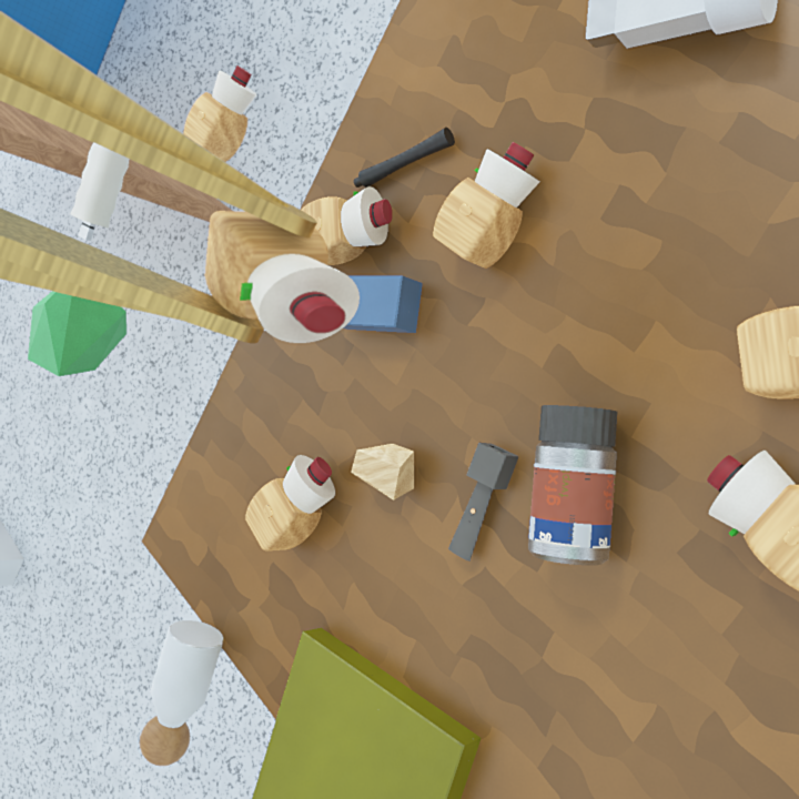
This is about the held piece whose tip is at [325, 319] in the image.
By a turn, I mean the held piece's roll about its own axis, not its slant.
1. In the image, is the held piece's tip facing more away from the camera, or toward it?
toward
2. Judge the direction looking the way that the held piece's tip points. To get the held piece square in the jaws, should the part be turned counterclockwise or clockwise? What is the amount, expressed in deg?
counterclockwise, 19.8 deg
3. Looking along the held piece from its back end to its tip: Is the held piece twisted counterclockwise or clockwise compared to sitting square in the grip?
clockwise
